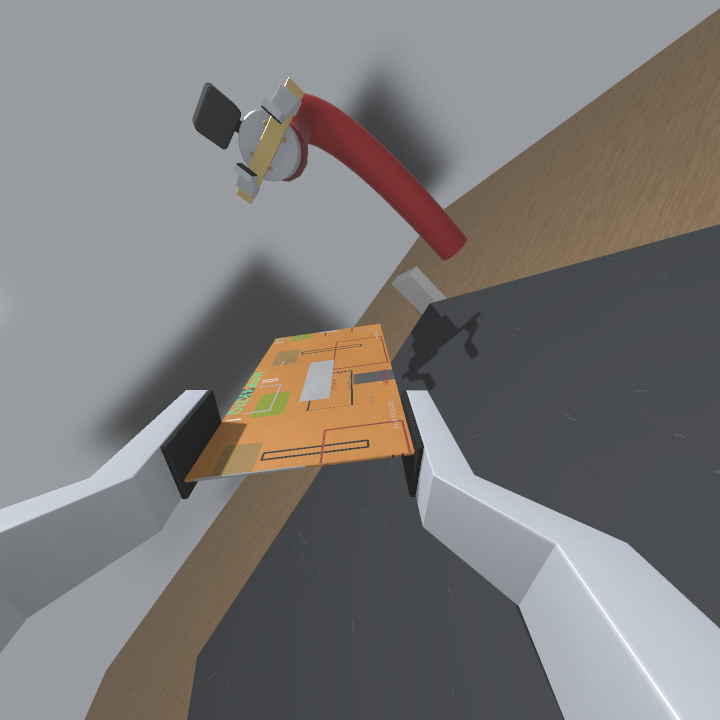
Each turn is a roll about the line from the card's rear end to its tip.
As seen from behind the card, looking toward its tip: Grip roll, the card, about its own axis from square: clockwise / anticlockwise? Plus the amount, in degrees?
anticlockwise, 9°
